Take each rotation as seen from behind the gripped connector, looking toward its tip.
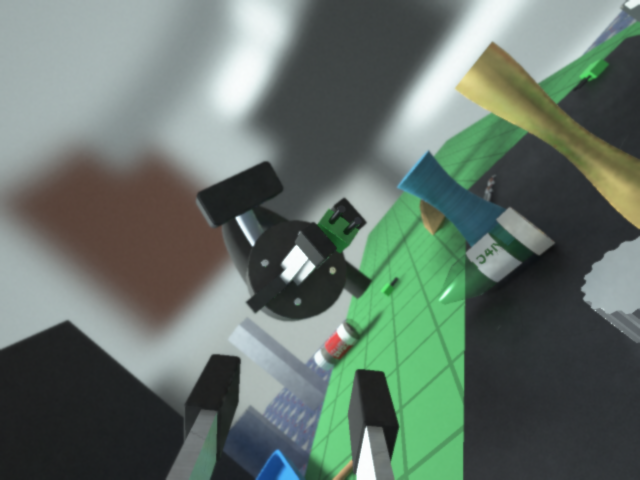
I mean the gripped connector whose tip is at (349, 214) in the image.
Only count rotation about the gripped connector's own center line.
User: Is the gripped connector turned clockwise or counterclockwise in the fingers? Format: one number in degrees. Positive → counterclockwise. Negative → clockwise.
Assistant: -14.3
